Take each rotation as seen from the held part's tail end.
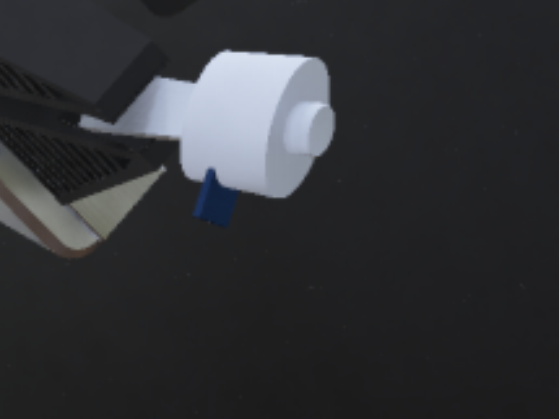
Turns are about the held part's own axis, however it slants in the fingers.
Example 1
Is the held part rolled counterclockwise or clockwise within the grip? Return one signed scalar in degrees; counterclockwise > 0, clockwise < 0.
-23.1
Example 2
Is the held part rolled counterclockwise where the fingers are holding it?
no
